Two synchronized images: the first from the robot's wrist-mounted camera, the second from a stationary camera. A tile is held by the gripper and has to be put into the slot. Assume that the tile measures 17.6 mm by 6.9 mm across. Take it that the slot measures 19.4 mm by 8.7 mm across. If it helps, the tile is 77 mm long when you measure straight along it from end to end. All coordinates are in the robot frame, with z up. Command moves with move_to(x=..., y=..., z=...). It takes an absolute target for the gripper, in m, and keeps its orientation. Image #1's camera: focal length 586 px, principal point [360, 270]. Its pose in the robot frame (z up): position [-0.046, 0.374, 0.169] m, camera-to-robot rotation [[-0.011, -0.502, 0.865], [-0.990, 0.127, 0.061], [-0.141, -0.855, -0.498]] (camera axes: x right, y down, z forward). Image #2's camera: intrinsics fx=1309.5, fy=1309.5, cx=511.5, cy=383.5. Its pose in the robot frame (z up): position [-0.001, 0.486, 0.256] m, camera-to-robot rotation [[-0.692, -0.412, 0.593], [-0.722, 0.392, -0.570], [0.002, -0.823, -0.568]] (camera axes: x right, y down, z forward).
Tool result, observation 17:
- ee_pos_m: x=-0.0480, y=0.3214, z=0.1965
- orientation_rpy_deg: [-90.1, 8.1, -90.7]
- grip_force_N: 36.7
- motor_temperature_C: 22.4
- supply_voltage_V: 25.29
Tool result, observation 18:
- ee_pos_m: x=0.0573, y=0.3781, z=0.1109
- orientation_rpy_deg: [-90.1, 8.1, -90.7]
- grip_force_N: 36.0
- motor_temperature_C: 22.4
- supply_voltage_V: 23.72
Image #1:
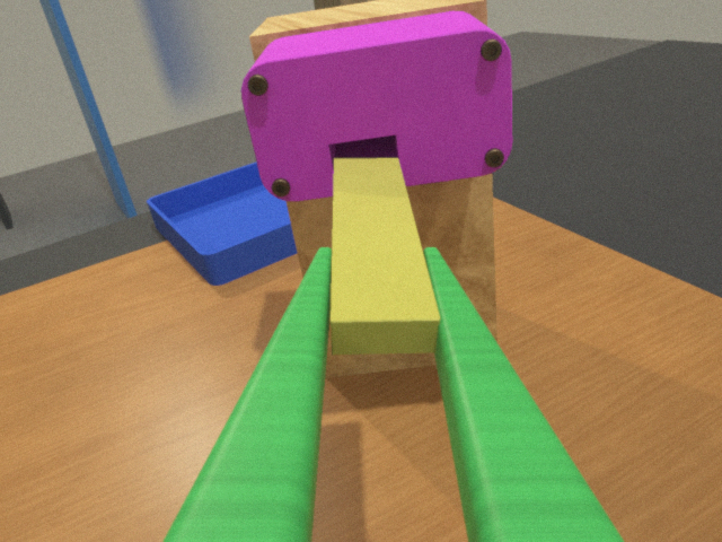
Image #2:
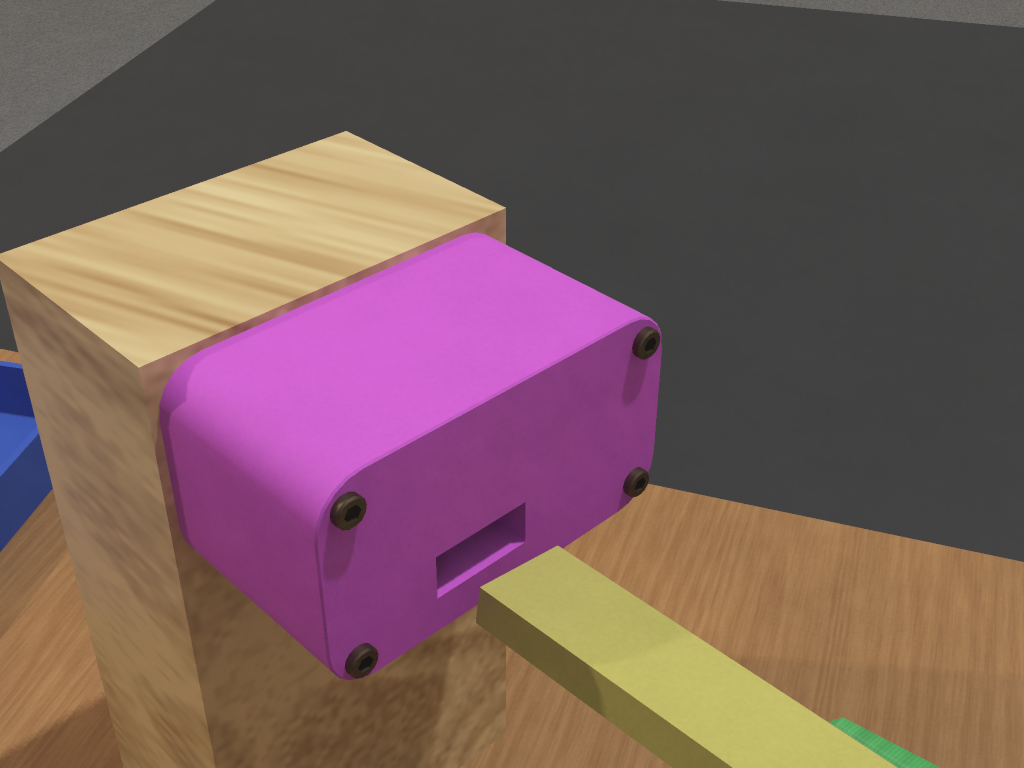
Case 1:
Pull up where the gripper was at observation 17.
x=-0.0480, y=0.3214, z=0.1965
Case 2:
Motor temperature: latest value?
22.4 C
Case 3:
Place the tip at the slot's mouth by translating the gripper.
move_to(x=0.0652, y=0.3782, z=0.1128)
